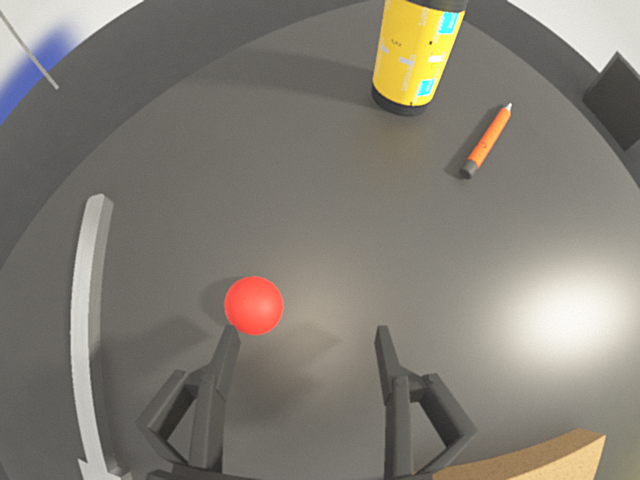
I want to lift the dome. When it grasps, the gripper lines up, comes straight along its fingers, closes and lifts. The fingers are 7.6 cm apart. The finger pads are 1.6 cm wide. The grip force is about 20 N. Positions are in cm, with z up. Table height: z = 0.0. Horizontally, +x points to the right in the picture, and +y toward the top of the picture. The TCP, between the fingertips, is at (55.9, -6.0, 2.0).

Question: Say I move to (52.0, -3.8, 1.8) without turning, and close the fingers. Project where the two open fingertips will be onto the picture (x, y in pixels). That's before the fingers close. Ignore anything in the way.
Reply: (182, 294) and (304, 298)

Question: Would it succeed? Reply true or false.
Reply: false

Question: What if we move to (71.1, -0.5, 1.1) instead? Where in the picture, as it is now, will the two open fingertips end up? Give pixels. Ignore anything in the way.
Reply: (476, 243) and (548, 242)
